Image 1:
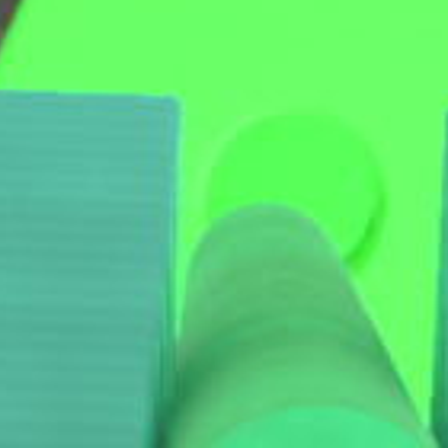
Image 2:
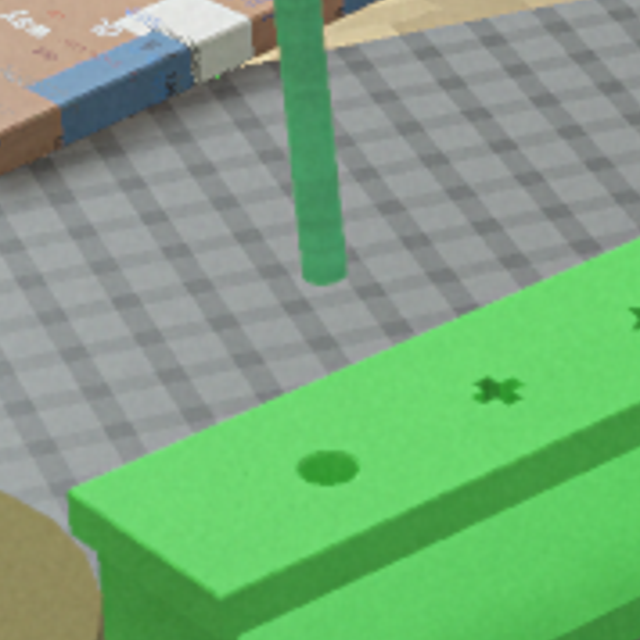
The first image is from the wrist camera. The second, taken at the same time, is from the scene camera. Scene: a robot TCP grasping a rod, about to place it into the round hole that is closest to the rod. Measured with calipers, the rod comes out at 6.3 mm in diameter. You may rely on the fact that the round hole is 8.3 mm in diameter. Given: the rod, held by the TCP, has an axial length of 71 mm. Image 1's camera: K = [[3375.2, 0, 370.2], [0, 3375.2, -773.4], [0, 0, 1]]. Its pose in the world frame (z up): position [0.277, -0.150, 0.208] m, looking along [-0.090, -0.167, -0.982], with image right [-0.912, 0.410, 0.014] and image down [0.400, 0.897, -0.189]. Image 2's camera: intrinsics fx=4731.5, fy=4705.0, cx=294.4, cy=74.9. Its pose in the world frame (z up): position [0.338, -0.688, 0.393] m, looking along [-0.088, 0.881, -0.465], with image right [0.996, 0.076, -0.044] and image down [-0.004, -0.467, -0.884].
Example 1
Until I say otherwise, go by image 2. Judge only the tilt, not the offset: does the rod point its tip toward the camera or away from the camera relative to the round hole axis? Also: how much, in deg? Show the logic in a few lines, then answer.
If it were straight, the rod would be seen about 60° from end-on
It's seen about 59° from end-on
Its back end leans 60 - 59 = 1° toward the camera, so its tip points away from the camera
=> away, 1°

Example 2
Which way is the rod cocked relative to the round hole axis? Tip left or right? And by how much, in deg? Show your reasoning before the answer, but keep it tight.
Tip at x=324, y=273
30 mm back along its center line: x=305, y=81
If it were straight, that would be at x=315, y=78
The difference has a component of 10.3 px left
At about 7.56 px/mm, that's 10.3 / 7.56 = 1.4 mm
Its back end leans asin(1.4 / 30) = 3° that way, so its tip points right
=> right, 3°
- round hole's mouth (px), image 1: x=290, y=203
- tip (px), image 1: x=263, y=284
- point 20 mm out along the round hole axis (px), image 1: x=286, y=248
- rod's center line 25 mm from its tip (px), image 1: x=274, y=346
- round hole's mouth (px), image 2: x=328, y=467
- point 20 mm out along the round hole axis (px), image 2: x=322, y=344
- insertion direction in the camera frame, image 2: [0.04, 0.88, 0.46]
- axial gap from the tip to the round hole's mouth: 31.3 mm
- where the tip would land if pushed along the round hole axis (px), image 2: x=334, y=468
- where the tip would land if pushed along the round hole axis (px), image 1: x=275, y=207
